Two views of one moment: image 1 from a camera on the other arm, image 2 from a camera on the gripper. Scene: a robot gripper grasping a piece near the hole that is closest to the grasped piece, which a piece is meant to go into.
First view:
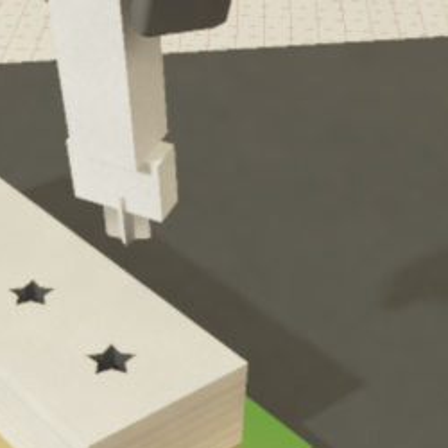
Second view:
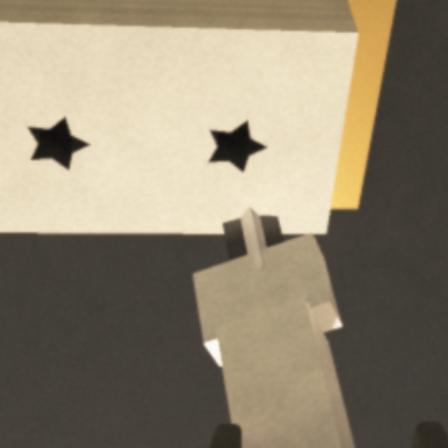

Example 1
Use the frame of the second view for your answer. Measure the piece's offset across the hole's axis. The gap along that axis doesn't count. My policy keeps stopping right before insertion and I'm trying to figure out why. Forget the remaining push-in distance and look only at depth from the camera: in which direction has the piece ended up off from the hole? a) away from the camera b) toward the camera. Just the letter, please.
b
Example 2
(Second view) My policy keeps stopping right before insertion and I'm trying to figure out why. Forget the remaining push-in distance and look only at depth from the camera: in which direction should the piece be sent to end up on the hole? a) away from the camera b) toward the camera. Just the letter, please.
a
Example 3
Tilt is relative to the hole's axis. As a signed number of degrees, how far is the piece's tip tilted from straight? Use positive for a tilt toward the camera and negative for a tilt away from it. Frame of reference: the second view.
+9.4°
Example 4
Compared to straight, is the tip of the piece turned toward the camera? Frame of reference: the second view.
Yes
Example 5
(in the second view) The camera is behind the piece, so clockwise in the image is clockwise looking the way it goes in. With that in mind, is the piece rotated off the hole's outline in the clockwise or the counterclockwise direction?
It's rotated off in the counterclockwise direction.
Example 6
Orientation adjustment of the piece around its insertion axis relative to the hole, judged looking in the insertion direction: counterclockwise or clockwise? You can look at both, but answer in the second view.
clockwise
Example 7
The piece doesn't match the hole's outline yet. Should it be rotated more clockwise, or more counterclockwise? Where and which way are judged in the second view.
It should be rotated more clockwise.
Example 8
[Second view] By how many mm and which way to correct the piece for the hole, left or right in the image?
0.6 mm left
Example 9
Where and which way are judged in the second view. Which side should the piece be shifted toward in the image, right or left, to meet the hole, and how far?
Left, 0.6 mm
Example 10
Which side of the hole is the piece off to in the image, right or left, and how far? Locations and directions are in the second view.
Right, 0.6 mm
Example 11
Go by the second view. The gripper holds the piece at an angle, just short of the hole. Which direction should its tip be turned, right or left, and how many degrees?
Right, 3.4 degrees
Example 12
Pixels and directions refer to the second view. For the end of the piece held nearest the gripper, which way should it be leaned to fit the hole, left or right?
left
